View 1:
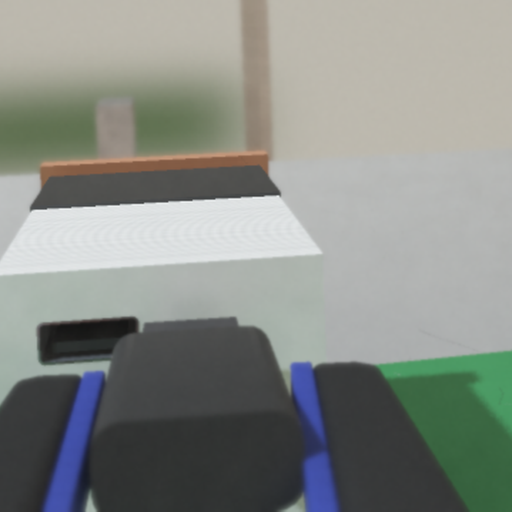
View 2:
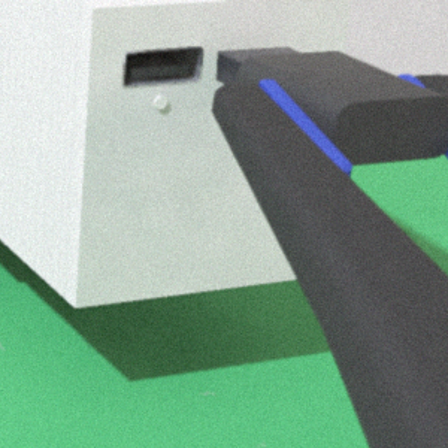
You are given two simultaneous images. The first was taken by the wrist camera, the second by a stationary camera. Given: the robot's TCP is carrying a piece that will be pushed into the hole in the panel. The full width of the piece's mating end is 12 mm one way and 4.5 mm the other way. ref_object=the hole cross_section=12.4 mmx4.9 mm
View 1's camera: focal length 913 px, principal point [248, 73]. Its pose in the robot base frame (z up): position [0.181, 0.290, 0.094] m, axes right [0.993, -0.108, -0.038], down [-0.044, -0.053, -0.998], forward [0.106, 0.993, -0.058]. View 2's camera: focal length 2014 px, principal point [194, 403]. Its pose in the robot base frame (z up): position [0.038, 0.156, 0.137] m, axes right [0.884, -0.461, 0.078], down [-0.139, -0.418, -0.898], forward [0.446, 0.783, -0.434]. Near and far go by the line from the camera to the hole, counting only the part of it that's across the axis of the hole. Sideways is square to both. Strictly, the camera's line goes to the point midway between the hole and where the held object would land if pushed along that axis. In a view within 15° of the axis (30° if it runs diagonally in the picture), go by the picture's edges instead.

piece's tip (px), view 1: [191, 336]
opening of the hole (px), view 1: [88, 340]
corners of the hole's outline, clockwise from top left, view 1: [39, 325], [136, 318], [137, 355], [40, 363]
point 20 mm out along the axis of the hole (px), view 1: [76, 404]
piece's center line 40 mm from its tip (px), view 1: [198, 465]
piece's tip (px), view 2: [252, 63]
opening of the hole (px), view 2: [162, 67]
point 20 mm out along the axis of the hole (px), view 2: [227, 108]
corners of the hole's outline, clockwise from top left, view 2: [125, 53], [201, 47], [199, 80], [123, 86]
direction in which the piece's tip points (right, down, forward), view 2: [-0.44, -0.36, 0.82]
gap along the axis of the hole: 3.0 mm
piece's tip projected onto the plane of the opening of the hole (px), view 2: [242, 57]
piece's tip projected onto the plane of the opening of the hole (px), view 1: [190, 328]
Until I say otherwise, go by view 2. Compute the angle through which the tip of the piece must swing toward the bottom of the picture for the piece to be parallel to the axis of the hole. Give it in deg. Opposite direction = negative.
-3
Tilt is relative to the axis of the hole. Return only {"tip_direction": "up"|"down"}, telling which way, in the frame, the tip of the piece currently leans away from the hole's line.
{"tip_direction": "down"}
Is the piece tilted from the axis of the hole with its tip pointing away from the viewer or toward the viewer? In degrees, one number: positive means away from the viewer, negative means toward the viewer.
+3
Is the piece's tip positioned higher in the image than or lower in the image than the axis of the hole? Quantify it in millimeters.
higher, 7.2 mm
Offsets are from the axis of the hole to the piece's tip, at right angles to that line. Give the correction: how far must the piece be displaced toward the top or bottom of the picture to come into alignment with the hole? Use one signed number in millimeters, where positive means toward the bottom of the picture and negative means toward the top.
+7.2 mm
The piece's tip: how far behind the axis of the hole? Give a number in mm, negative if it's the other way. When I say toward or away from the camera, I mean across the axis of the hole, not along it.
+11.1
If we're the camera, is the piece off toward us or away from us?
away from us
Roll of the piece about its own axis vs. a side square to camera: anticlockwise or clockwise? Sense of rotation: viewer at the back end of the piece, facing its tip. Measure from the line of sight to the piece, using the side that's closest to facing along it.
anticlockwise
